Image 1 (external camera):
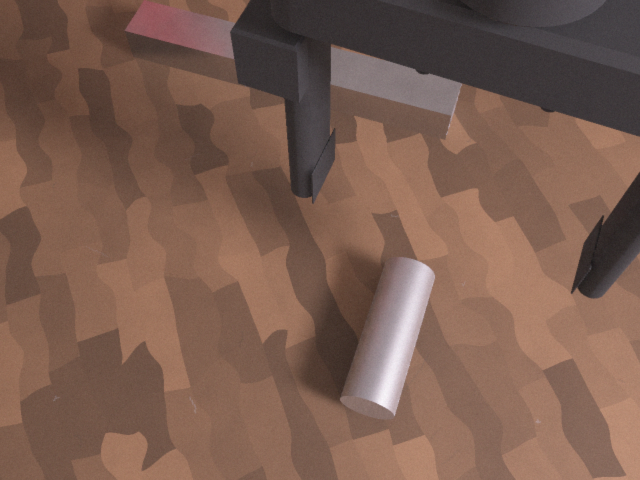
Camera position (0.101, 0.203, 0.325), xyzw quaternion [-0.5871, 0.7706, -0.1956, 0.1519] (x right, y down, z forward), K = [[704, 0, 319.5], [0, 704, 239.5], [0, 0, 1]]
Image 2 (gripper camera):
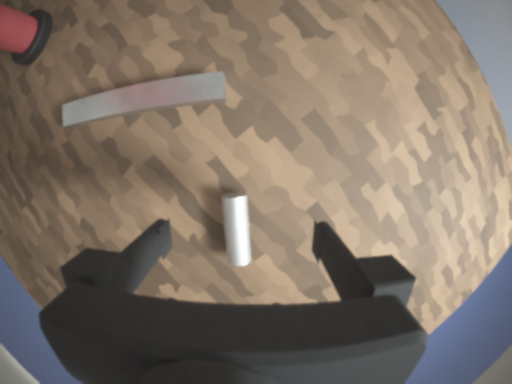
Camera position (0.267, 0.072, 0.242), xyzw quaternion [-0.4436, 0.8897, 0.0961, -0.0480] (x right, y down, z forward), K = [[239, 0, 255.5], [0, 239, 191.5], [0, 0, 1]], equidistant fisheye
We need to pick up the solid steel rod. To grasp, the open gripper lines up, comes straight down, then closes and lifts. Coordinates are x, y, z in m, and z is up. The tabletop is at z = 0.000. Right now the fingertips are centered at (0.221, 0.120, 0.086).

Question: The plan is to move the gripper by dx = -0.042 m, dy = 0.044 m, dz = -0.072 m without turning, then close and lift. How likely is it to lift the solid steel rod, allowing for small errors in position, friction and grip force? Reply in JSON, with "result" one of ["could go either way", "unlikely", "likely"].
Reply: {"result": "could go either way"}
